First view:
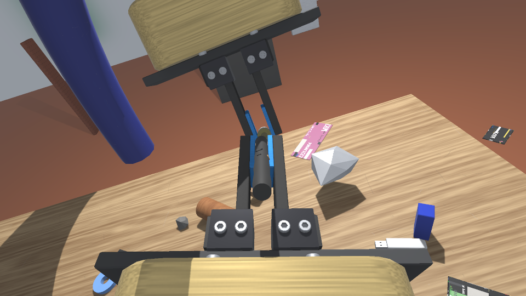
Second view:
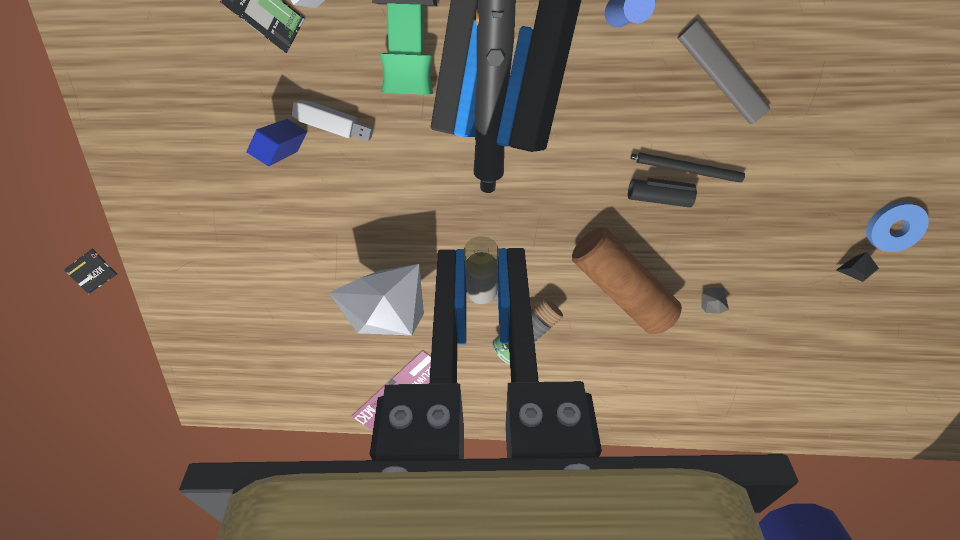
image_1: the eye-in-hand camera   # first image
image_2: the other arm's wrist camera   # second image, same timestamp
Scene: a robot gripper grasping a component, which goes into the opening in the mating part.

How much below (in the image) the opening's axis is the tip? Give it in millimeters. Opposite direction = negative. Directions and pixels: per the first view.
0

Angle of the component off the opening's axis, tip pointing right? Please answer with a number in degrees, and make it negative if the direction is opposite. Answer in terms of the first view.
0

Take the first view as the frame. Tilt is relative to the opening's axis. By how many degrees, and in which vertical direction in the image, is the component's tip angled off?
8° up
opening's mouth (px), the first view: (264, 135)
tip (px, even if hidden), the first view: (261, 139)
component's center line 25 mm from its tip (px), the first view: (261, 151)
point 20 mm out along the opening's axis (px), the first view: (264, 138)
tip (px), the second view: (487, 188)
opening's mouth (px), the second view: (481, 249)
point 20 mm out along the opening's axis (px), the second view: (480, 201)
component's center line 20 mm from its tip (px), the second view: (491, 111)
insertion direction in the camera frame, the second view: [0.02, 0.56, 0.83]
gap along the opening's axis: 25 mm
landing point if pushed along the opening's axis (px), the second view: (487, 250)
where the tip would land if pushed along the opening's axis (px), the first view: (261, 135)
